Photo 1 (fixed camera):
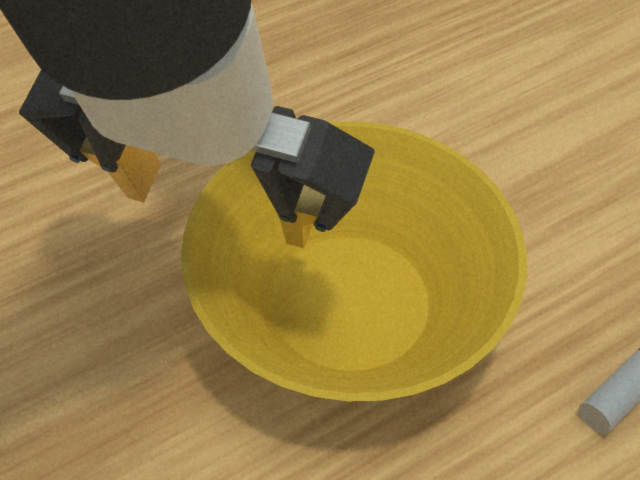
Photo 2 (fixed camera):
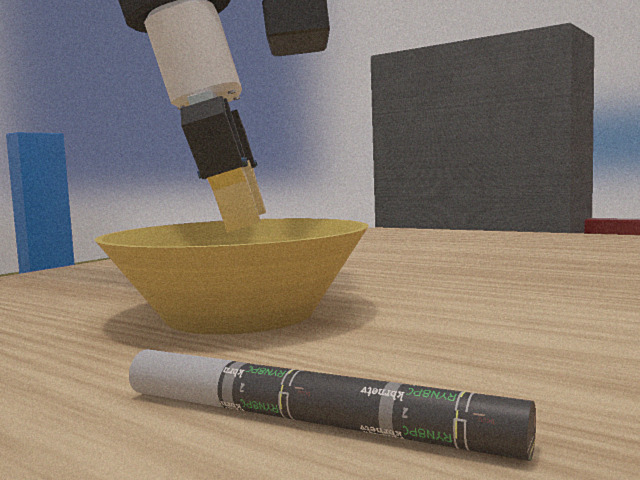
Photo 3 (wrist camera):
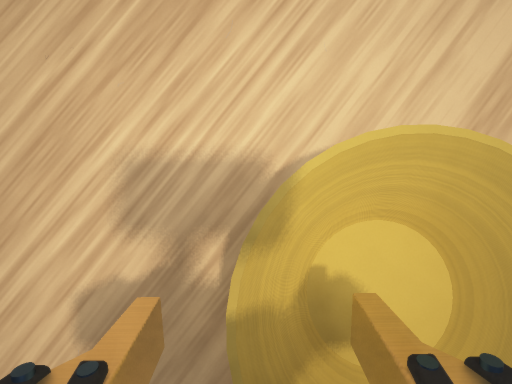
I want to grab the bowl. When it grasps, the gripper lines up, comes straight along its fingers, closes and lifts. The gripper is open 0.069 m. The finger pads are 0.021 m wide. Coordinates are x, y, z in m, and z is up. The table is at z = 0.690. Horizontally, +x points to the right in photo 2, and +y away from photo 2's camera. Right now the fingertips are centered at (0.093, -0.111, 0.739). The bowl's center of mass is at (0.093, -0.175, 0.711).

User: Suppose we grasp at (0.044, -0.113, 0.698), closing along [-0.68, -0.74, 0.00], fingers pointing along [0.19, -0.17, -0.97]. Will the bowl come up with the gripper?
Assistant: No
